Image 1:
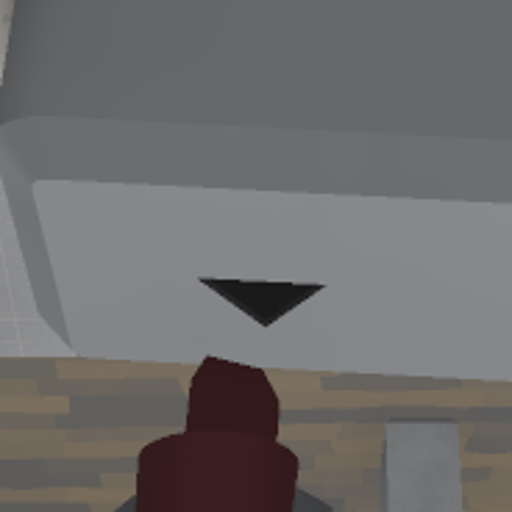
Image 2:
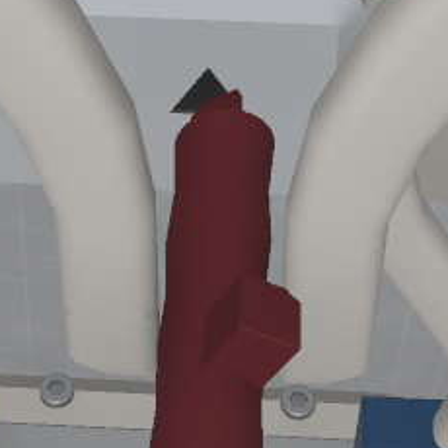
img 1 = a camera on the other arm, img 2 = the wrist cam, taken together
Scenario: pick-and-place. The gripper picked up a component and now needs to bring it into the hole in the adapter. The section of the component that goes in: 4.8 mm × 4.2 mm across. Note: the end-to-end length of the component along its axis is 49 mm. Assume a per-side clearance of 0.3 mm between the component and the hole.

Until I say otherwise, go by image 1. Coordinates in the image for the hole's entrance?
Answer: [262, 297]
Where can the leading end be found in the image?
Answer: [227, 367]
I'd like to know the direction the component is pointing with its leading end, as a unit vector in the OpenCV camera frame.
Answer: [0.06, -0.82, 0.57]
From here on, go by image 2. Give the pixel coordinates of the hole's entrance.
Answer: [207, 99]
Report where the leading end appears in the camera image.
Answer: [226, 101]
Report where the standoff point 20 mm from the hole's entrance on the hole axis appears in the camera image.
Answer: [194, 290]
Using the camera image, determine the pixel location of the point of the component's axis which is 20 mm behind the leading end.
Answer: [214, 299]
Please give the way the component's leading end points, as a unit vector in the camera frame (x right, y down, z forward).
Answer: [0.06, -0.75, 0.66]
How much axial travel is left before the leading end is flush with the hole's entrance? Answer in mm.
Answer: 3 mm
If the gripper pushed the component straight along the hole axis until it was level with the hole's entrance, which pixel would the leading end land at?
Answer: [228, 77]
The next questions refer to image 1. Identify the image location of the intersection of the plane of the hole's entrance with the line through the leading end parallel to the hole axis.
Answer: [232, 317]
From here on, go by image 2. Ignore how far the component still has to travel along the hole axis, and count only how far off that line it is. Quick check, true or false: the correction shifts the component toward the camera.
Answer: False
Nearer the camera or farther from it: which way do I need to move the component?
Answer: Farther from it.
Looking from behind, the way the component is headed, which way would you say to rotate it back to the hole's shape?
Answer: Counterclockwise.
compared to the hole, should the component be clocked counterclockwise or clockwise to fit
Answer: counterclockwise
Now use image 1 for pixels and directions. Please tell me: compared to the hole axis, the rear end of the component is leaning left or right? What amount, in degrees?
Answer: 0°
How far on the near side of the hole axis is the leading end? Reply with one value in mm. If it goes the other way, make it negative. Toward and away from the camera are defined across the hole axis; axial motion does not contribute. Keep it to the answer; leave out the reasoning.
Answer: -3
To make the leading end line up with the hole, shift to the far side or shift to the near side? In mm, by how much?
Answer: 3 mm to the near side
